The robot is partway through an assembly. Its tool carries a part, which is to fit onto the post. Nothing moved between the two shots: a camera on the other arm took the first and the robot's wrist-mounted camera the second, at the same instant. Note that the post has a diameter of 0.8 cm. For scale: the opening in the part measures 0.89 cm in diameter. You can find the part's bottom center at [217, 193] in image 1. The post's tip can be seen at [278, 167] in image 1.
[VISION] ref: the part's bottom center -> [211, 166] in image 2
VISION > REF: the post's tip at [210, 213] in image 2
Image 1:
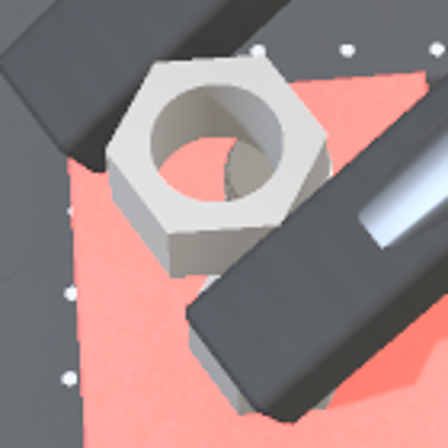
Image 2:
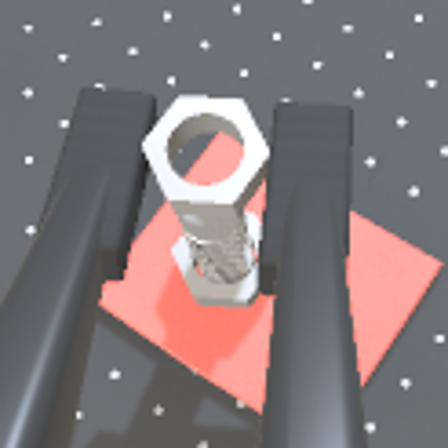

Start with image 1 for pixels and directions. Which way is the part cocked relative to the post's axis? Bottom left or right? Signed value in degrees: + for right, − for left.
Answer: -1
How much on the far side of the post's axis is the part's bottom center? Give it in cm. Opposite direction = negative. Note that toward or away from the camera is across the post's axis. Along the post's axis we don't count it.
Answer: -0.32
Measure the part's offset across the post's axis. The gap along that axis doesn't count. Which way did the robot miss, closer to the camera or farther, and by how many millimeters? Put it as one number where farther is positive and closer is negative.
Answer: -3.2 mm
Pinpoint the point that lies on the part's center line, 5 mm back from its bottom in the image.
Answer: [217, 156]
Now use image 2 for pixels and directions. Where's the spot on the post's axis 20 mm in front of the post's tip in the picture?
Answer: [194, 163]
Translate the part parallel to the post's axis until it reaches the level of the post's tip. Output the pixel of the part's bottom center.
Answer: [212, 171]
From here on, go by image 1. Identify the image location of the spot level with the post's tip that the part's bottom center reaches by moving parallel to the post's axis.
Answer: [218, 208]
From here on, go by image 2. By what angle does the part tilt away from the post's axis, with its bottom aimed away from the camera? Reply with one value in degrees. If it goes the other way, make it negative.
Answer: 0
